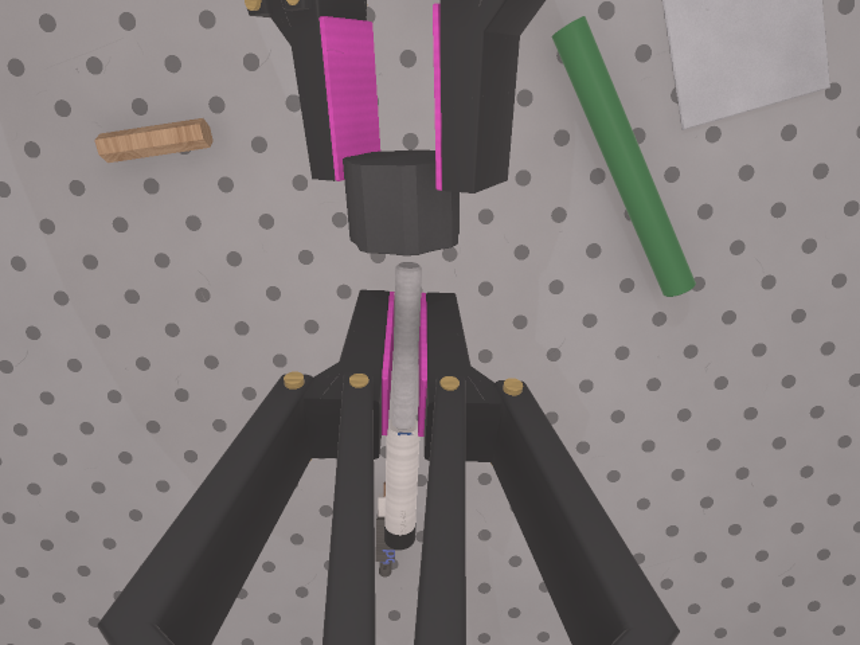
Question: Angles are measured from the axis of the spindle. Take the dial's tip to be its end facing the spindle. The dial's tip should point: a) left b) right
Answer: a
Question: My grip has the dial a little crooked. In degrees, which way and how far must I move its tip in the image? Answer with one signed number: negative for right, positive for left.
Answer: 4°
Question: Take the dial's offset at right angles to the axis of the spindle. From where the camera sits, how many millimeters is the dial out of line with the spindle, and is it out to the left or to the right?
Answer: 1.1 mm, to the left
